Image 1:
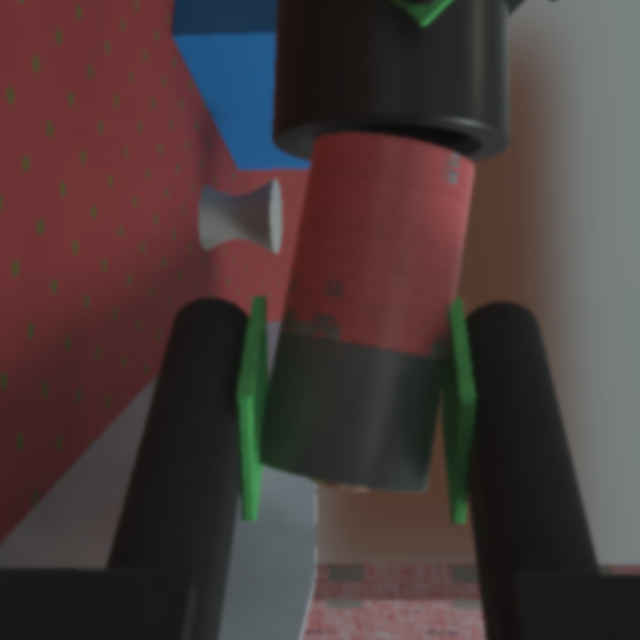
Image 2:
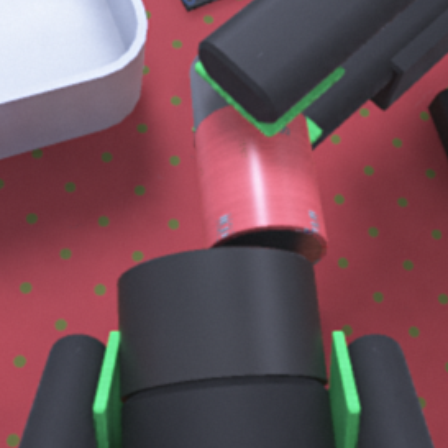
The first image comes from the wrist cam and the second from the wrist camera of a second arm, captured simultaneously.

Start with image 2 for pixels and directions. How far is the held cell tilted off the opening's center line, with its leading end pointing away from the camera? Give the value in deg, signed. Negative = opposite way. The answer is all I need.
-9
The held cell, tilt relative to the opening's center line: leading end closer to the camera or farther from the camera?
Closer
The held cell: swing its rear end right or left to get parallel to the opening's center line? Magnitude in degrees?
1 degree right
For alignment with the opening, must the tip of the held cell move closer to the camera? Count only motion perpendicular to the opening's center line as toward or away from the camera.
Yes
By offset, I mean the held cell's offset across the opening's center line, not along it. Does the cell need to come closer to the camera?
Yes.
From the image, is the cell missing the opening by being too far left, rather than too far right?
No
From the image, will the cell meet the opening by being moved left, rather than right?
Yes
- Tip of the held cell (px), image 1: x=394, y=153
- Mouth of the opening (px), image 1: x=390, y=145
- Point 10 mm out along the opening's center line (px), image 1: x=390, y=203
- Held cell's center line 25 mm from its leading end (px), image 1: x=368, y=309
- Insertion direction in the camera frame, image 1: [0.01, -0.97, 0.24]
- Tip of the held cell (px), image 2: x=266, y=256
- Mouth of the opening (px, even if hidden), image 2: x=216, y=277
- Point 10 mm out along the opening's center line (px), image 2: x=212, y=231
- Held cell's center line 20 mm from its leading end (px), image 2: x=256, y=175
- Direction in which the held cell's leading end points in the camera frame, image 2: [0.10, 0.86, -0.50]
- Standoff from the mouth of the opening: 4 mm
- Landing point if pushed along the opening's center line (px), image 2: x=268, y=273
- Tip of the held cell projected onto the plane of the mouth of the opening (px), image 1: x=394, y=130
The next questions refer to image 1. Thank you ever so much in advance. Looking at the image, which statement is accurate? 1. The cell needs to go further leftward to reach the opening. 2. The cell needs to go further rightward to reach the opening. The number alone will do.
1
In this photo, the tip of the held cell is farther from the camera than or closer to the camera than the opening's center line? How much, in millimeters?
11 mm closer
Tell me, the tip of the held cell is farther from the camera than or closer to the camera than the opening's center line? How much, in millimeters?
11 mm closer
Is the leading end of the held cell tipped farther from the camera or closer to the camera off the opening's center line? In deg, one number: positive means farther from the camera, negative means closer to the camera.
0
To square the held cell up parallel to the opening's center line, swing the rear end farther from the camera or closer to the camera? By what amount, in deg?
0 degrees
